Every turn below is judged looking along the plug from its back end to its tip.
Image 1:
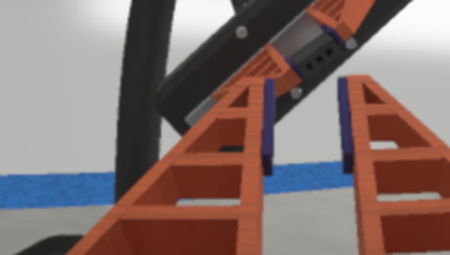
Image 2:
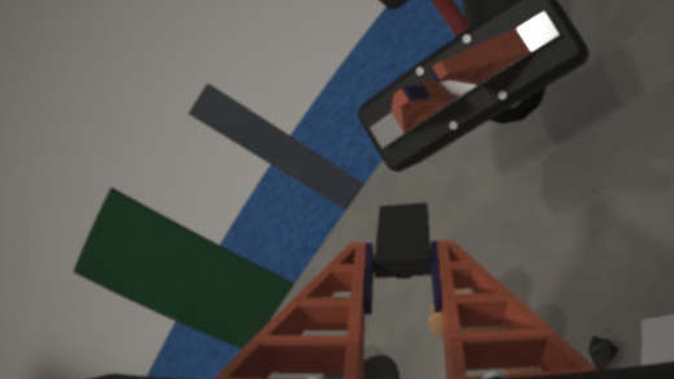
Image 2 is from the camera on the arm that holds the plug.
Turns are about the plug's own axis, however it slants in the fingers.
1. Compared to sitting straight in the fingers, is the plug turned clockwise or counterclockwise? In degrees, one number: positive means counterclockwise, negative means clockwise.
6

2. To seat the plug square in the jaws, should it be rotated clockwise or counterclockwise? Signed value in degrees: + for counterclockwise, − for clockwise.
-6
